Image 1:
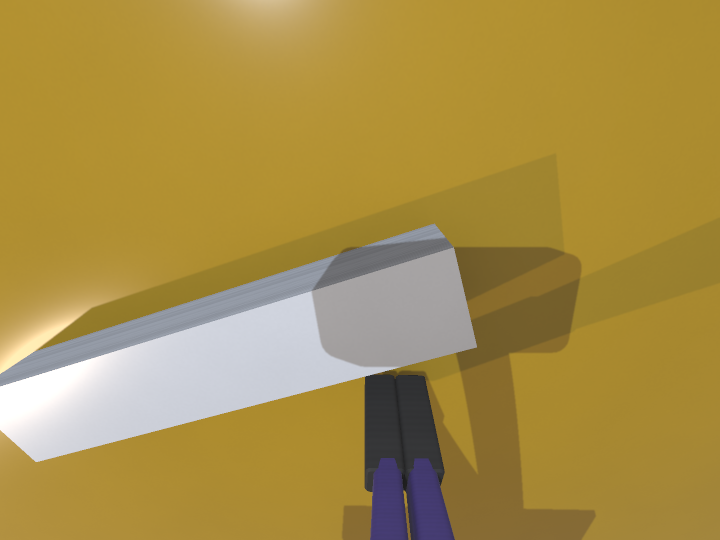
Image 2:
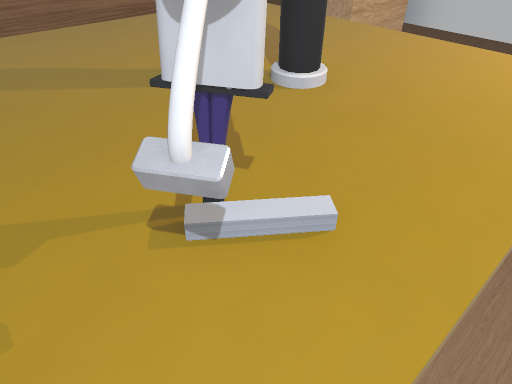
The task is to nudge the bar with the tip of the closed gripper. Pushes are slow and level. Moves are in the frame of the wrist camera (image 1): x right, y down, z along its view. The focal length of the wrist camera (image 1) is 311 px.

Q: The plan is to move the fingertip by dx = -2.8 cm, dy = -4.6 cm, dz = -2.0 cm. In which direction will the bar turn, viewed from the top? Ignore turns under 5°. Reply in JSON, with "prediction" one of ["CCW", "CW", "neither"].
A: {"prediction": "CCW"}

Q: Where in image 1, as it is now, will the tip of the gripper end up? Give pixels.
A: (287, 224)

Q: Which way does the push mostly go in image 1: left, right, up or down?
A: up

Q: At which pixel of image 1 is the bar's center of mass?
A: (223, 349)
